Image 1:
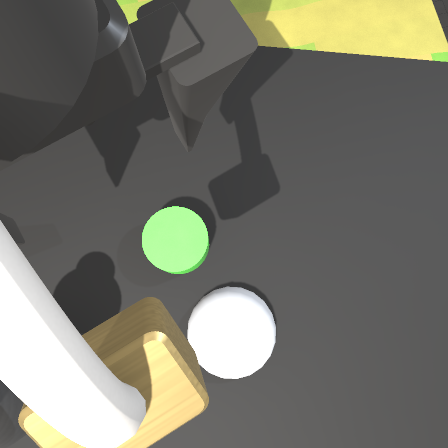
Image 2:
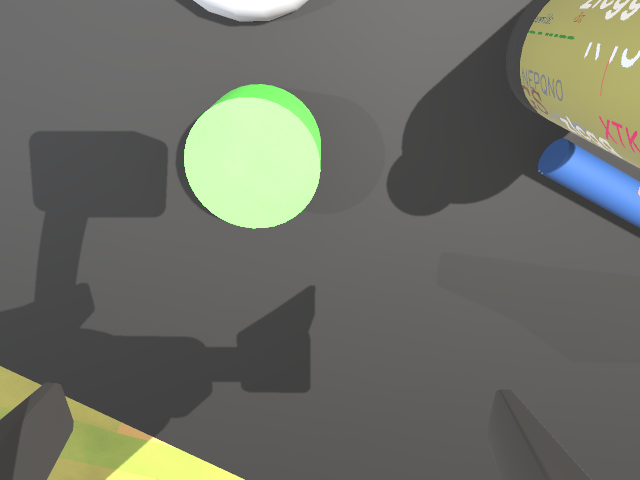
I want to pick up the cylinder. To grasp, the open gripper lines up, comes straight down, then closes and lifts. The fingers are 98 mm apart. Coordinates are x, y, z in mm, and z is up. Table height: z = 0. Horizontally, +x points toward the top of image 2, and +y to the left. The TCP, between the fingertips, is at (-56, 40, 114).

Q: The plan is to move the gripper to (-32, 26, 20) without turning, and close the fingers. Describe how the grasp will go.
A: A finger hits the cylinder on the way in.

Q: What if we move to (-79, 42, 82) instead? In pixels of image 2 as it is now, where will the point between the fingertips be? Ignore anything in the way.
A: (284, 378)
